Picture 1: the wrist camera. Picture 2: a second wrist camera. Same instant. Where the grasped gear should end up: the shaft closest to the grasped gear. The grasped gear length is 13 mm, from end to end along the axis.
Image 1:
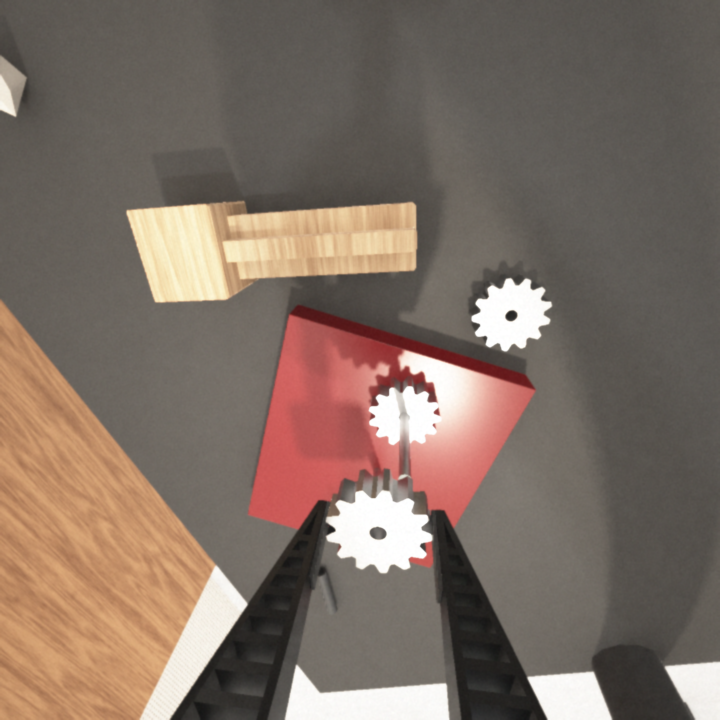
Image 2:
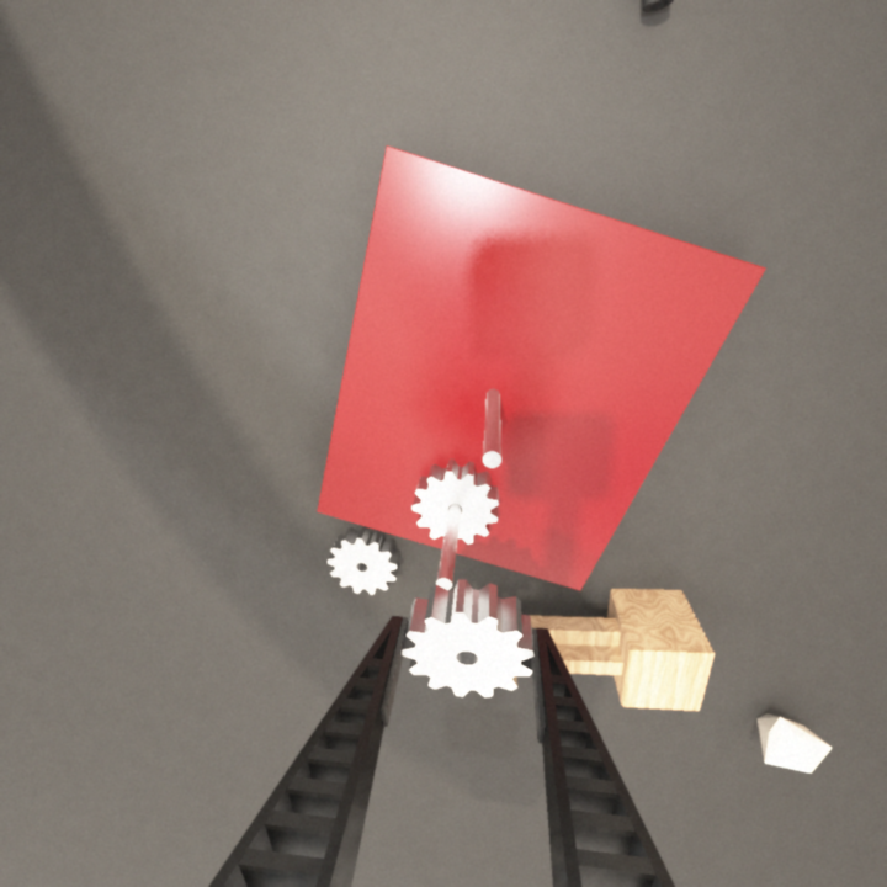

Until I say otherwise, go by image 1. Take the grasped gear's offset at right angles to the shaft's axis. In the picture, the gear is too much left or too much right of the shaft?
Too much left
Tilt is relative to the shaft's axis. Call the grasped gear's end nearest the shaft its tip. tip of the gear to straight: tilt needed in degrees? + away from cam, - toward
-4.3°
